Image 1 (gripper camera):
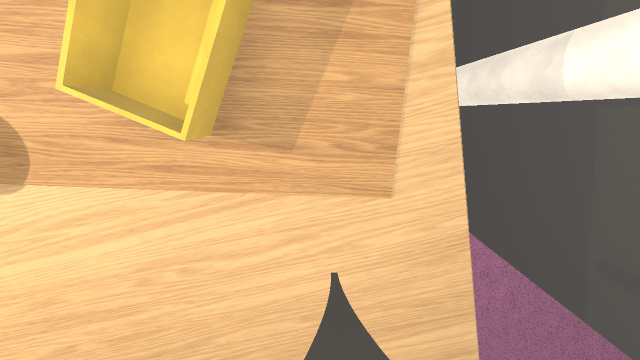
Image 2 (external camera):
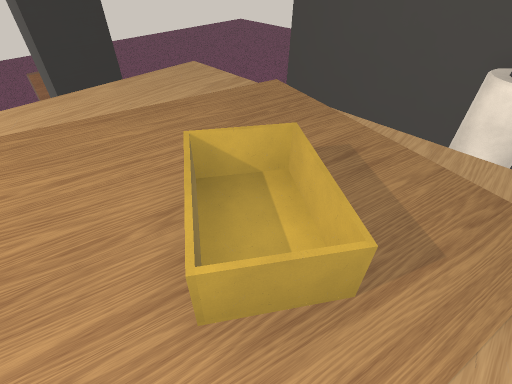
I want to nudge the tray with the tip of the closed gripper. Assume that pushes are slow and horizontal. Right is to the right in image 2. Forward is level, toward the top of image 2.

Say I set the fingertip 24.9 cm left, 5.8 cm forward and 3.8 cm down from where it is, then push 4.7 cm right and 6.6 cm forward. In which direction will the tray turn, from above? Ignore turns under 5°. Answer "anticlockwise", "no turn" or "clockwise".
clockwise
